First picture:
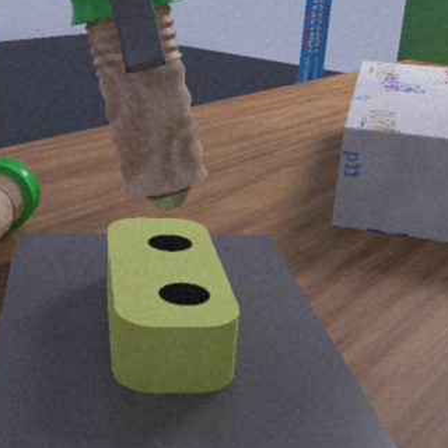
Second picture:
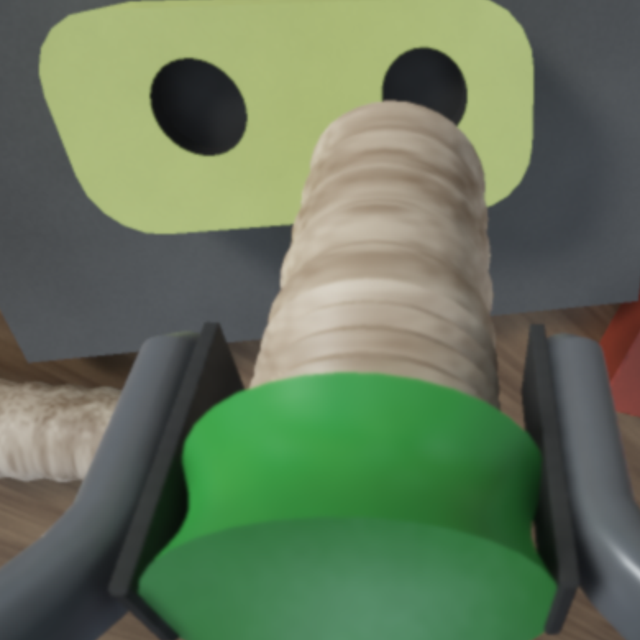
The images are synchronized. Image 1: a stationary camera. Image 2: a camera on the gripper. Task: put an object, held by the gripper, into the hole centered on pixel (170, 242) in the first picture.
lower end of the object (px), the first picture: (171, 206)
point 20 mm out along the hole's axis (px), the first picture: (173, 182)
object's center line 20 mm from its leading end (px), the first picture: (154, 133)
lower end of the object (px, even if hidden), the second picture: (401, 163)
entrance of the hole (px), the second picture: (199, 109)
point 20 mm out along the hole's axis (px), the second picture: (169, 139)
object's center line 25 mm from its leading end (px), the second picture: (390, 283)
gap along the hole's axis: 23.0 mm
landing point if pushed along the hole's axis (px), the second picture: (392, 125)
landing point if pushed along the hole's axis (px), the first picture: (166, 284)
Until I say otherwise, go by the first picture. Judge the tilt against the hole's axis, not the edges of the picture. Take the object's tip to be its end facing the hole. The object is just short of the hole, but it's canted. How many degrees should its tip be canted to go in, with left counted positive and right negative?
+16°
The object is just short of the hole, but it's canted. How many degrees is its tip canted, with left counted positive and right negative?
-16°
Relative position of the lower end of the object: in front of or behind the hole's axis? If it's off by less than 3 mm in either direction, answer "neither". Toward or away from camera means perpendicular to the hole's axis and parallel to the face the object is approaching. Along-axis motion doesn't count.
in front
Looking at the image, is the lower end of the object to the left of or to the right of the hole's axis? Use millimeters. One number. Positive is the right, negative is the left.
-0.2
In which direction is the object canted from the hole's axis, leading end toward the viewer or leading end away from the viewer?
toward
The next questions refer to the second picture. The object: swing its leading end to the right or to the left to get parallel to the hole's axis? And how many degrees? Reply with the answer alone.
7° left
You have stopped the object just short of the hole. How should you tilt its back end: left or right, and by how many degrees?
Right, 7°
